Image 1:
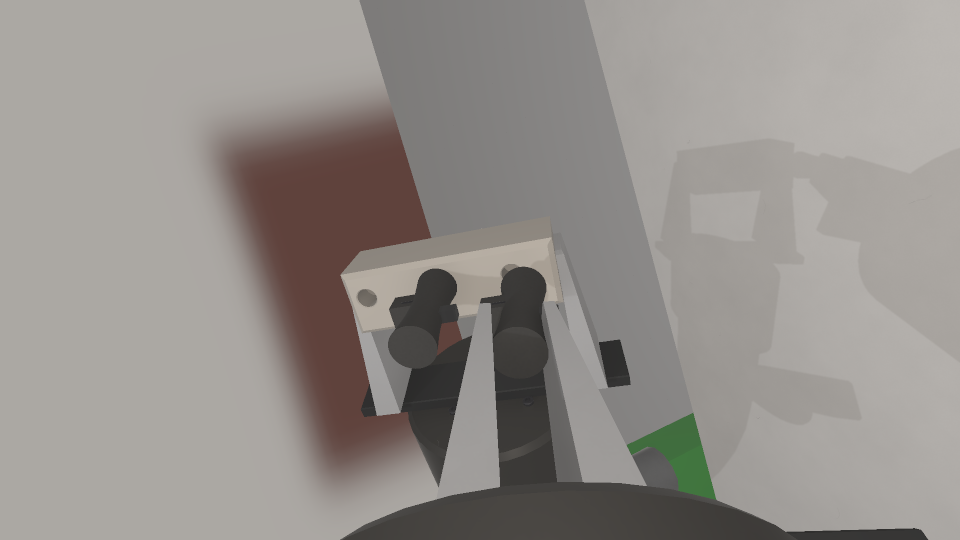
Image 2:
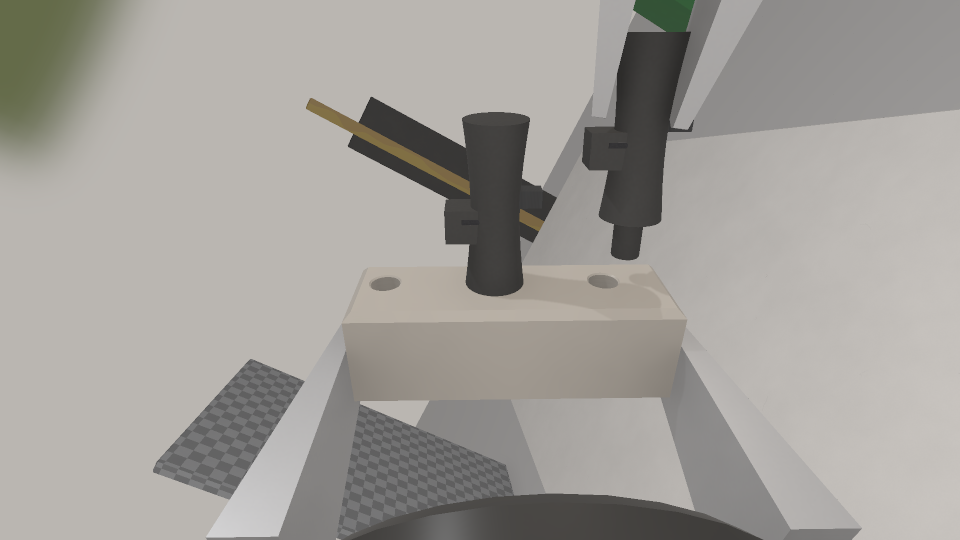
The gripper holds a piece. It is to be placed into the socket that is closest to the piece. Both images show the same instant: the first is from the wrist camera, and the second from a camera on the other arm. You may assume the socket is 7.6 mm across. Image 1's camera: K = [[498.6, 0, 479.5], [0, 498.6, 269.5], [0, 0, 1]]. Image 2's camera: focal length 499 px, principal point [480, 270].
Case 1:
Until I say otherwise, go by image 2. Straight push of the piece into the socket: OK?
Not yet. Tilt the piece's tail end 3° nearer to the camera, pivoting on its tip. Move the piece 4 mm to the left and 3 mm nearer to the camera. Then push it straight in.
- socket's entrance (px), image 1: [511, 274]
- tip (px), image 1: [524, 276]
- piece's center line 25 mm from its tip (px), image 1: [522, 307]
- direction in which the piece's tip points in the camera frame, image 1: [0.11, -0.37, 0.92]
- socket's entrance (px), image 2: [603, 280]
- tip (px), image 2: [624, 254]
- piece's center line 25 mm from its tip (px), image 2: [637, 157]
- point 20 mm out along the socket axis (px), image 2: [612, 207]
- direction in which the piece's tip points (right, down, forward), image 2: [0.01, 0.90, 0.43]
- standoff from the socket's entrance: 7 mm
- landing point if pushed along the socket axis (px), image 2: [621, 277]
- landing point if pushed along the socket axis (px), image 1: [524, 268]
